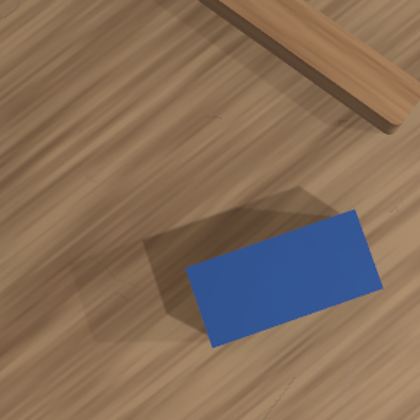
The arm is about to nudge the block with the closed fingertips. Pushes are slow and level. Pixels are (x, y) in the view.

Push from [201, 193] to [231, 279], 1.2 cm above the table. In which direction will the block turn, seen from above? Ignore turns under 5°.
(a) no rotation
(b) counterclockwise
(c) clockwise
b

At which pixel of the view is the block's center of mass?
[283, 278]
